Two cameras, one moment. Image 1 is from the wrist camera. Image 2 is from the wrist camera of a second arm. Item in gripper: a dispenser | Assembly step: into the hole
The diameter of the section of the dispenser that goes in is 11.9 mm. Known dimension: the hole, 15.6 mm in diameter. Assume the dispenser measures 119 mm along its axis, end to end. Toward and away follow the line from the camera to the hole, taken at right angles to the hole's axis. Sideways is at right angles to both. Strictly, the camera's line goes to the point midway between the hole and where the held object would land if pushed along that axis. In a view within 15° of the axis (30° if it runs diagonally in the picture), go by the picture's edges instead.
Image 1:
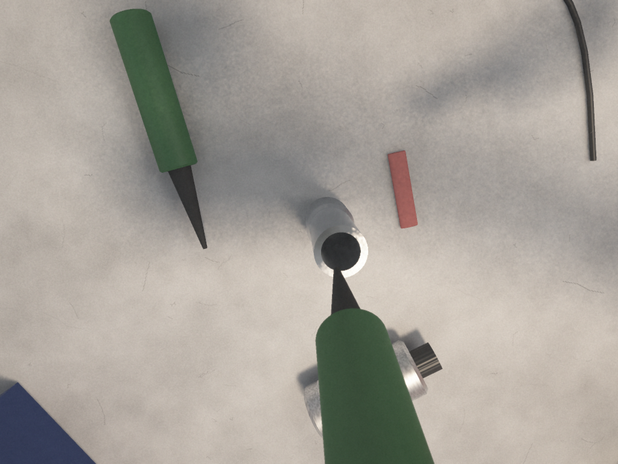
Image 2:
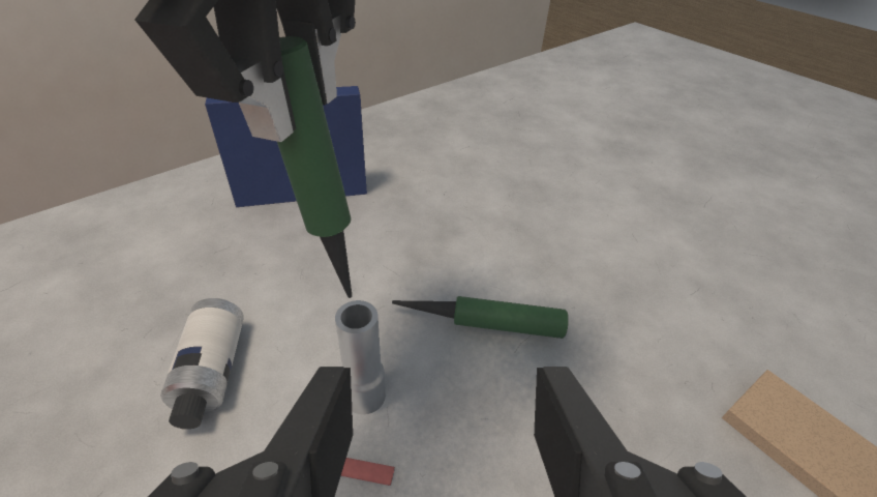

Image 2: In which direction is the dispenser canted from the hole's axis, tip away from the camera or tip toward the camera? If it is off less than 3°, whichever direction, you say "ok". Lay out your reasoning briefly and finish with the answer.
Tip at (349, 296)
50 mm back along its center line: (325, 212)
If it were straight, that would be at (340, 216)
The difference has a component of 6.1 px away from the camera
At about 1.47 px/mm, that's 6.1 / 1.47 = 4.1 mm
Its back end leans asin(4.1 / 50) = 5° that way, so its tip points toward the camera
Final answer: toward
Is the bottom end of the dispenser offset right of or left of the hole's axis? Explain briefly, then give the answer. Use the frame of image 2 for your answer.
Tip at (349, 296), hole at (356, 316)
Gap along the axis ≈ 10.4 mm
Pushed straight in, it lands at (351, 310)
Its miss has a component of 4.2 px left
Scale that way ≈ 2.03 px/mm
Offset = 4.2 / 2.03 = 2.1 mm
Final answer: left
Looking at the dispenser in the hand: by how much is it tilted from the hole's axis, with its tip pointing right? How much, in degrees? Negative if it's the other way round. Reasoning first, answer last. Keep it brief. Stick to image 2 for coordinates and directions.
Tip at (349, 296)
50 mm back along its center line: (325, 212)
If it were straight, that would be at (340, 216)
The difference has a component of 14.6 px left
At about 2.42 px/mm, that's 14.6 / 2.42 = 6.0 mm
Its back end leans asin(6.0 / 50) = 7° that way, so its tip points right
Final answer: 7
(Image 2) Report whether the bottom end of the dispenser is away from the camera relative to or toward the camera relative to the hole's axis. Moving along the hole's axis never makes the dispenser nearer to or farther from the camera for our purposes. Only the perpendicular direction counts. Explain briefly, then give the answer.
Image 2: tip at (349, 296), hole at (356, 316)
Image 1: tip at (336, 270), hole at (340, 251)
Let g be the gap along the axis, d the offset away from image 2's camera, and s the offset to the right in image 2
s ≈ -2.1 mm
In image 2 it looks 10.1 mm out along the axis: 0.64 g + 0.77 d + 0.01 s = 10.1
In image 1 it looks -4.0 mm across the axis (right is positive): -0.98 d - 0.2 s = -4.0
Solving: g = 10.4 mm, d = 4.5 mm
Final answer: away
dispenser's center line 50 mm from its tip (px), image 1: (354, 351)
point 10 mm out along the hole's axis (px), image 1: (343, 258)
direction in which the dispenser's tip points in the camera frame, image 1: [-0.03, -0.34, 0.94]
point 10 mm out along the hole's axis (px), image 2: (355, 303)
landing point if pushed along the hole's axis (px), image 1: (334, 262)
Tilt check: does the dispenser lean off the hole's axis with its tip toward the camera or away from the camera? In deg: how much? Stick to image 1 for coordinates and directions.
toward, 8°
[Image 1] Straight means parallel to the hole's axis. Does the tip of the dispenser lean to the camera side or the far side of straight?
It leans to the camera side, by 8°.
